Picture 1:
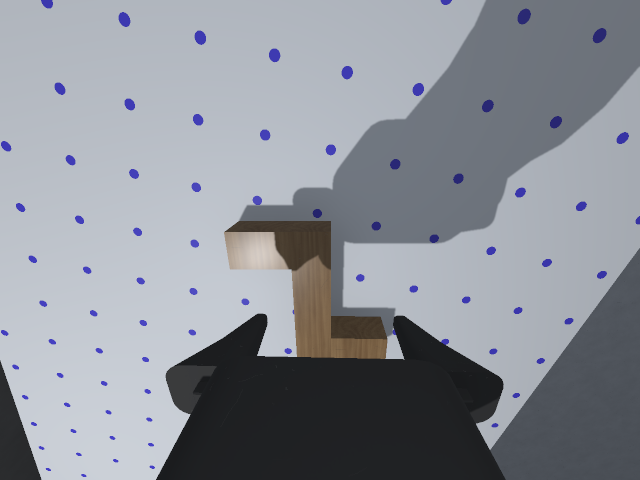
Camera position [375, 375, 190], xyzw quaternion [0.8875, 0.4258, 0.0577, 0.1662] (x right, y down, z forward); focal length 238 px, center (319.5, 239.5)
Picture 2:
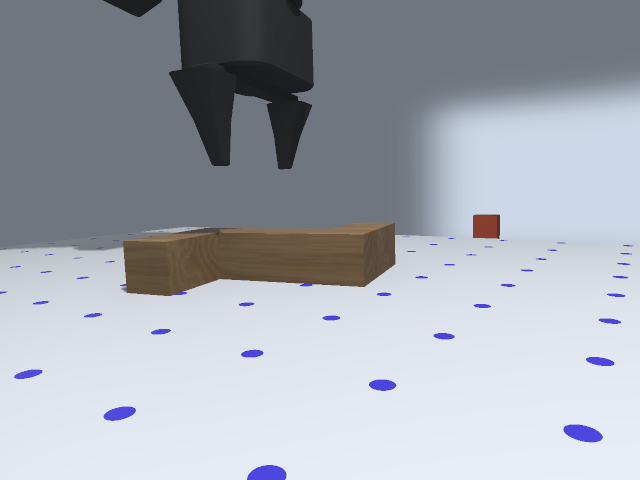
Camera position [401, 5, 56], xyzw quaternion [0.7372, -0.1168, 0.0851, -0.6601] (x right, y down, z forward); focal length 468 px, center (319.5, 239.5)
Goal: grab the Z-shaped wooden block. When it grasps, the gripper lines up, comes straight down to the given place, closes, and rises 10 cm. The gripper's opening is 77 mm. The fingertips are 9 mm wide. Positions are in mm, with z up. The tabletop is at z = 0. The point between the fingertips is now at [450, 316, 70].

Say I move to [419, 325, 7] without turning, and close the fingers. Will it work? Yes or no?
No

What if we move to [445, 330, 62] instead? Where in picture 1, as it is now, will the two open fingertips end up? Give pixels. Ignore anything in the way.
[280, 294] and [404, 295]

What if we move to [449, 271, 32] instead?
[237, 316] and [333, 317]

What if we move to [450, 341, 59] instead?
[300, 288] and [423, 289]

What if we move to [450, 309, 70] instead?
[260, 324] and [384, 326]

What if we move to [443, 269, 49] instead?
[221, 326] and [325, 327]

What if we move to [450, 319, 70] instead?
[271, 316] and [398, 318]

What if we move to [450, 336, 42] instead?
[297, 279] and [407, 280]

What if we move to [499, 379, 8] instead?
[379, 272] and [472, 273]
